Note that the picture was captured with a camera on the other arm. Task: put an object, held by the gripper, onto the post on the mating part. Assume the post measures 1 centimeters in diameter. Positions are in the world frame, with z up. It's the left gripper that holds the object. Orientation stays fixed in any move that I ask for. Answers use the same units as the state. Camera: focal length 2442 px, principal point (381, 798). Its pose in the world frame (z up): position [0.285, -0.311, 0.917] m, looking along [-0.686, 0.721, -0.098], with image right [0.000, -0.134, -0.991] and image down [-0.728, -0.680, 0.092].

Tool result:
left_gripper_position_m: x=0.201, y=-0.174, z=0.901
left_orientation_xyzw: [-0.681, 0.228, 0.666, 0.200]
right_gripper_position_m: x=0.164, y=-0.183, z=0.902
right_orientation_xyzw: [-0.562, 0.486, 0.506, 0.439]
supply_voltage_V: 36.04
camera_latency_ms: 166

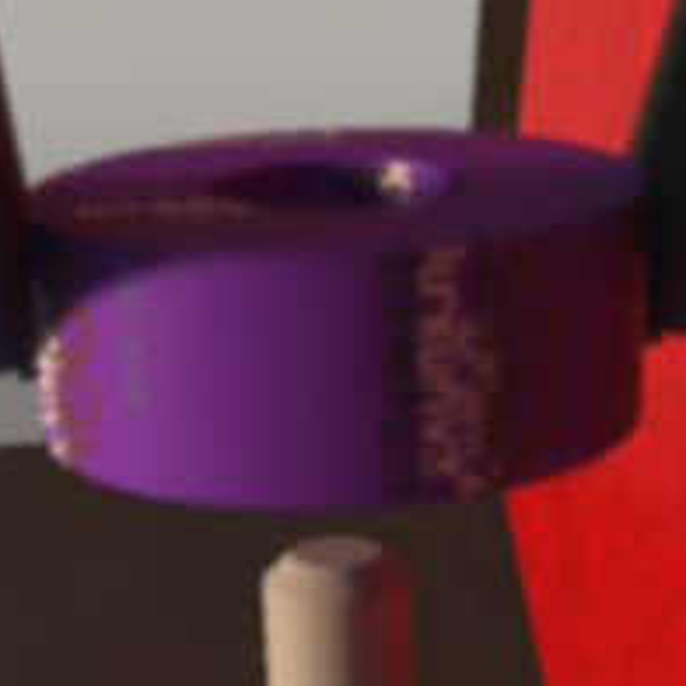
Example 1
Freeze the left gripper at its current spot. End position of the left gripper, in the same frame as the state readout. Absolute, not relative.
x=0.201, y=-0.174, z=0.901

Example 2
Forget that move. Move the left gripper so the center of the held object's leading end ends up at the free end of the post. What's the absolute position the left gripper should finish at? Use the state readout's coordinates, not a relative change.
x=0.189, y=-0.173, z=0.902
